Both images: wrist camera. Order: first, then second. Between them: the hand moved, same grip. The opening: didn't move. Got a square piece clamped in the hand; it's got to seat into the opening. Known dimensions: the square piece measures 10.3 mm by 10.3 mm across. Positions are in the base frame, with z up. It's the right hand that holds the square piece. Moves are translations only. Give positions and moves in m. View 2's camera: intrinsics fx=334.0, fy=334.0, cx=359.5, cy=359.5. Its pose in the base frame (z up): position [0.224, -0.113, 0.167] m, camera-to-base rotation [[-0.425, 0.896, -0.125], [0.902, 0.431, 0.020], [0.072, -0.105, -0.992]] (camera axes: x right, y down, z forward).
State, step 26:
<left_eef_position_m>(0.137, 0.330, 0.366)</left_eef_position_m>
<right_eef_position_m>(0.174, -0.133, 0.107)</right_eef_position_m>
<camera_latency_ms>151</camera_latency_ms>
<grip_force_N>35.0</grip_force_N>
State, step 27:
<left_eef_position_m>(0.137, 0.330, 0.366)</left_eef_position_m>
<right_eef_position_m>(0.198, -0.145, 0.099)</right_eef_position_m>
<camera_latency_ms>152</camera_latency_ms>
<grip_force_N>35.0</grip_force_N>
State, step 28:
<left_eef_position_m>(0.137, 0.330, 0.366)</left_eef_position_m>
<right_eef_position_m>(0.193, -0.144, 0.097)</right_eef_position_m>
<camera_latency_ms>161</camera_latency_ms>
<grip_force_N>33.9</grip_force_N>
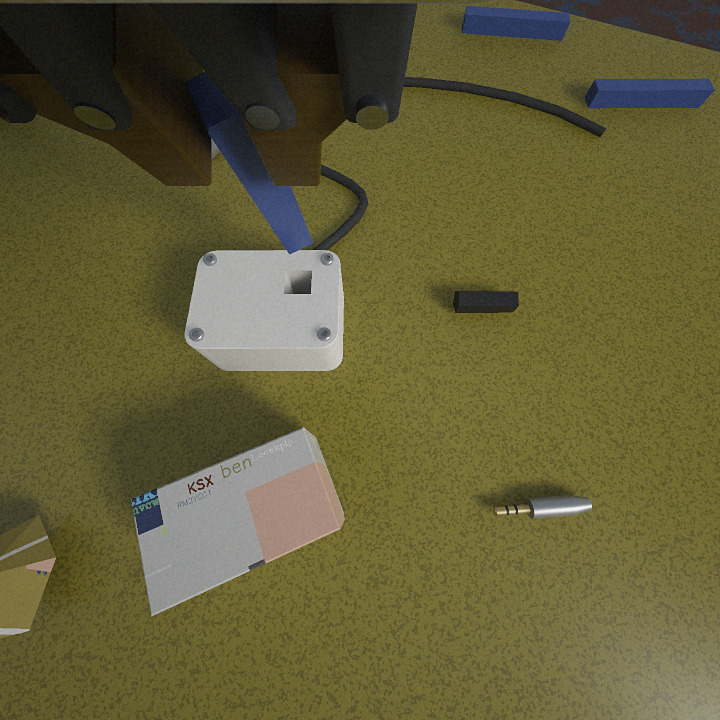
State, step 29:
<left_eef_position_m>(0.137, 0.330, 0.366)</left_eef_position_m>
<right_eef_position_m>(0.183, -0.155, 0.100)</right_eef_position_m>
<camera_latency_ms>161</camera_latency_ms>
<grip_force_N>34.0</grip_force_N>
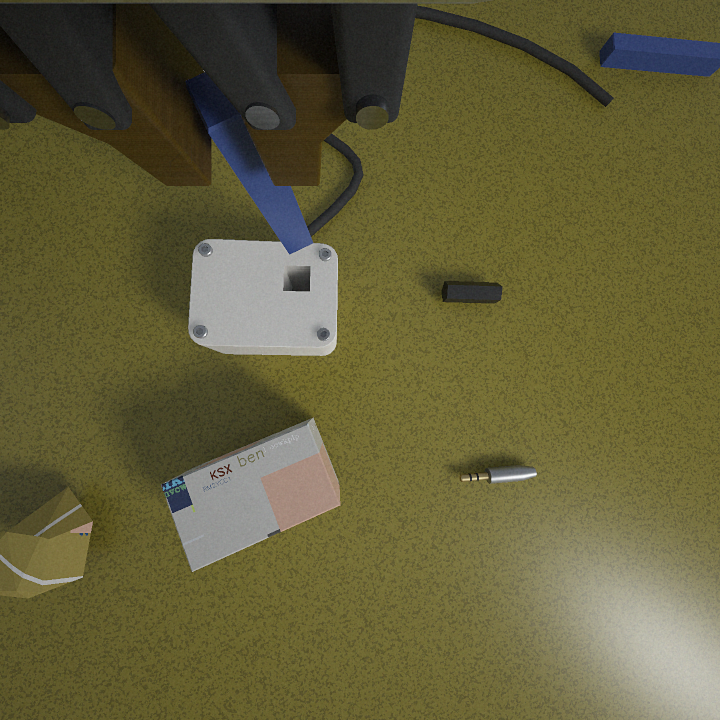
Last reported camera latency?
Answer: 161 ms
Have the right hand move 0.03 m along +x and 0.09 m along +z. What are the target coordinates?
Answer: (0.213, -0.155, 0.190)
